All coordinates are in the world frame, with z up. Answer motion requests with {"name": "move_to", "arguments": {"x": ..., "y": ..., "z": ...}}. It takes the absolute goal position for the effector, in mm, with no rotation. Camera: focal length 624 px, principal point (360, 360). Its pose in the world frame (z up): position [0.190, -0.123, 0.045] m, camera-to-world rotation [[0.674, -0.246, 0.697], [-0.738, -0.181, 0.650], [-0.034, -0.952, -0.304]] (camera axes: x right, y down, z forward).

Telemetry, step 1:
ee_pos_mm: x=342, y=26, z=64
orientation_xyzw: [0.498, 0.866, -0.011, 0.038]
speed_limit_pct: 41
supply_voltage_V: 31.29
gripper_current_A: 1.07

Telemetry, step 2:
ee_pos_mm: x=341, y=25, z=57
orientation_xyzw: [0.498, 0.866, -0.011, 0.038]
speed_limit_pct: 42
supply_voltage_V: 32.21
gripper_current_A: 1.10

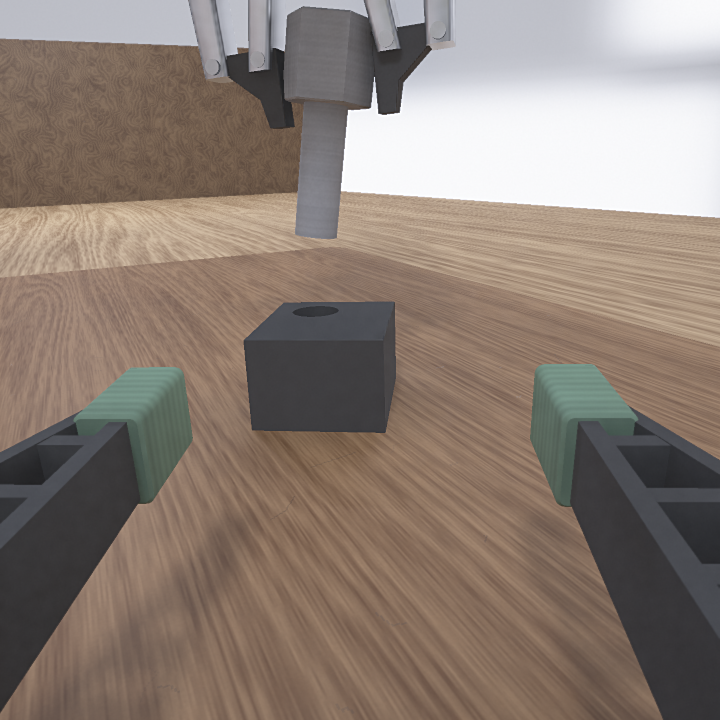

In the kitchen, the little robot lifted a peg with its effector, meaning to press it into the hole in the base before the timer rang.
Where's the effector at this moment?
x=341, y=25, z=57

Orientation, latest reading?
[0.498, 0.866, -0.011, 0.038]
